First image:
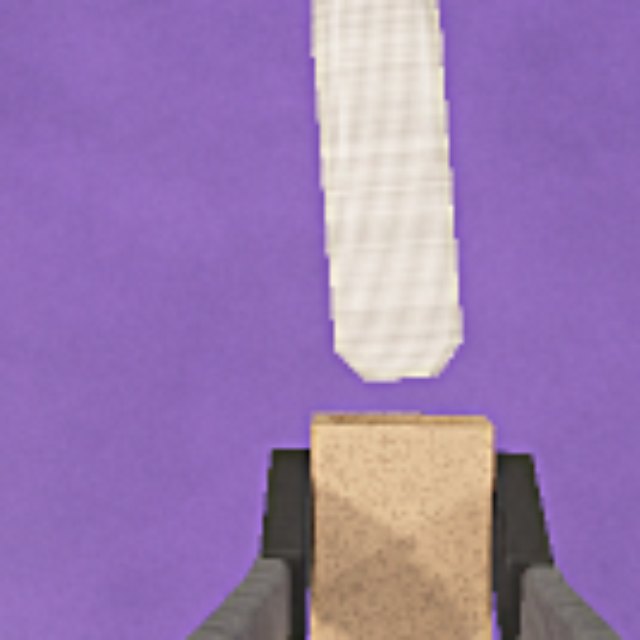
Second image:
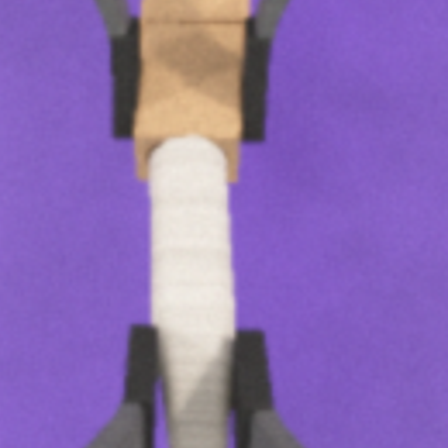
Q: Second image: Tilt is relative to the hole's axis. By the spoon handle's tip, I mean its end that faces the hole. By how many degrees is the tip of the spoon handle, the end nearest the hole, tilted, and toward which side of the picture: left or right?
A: 5° to the left
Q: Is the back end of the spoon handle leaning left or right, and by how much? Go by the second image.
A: Right, 5°
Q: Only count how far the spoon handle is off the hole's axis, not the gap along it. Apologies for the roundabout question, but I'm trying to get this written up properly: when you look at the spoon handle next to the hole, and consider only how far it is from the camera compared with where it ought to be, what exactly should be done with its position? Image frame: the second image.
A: Move it farther from the camera
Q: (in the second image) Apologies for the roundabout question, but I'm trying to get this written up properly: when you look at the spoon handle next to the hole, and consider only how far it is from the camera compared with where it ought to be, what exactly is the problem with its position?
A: It's too close to the camera
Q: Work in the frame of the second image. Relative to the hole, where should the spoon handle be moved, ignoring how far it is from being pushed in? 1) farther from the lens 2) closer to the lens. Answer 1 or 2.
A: 1
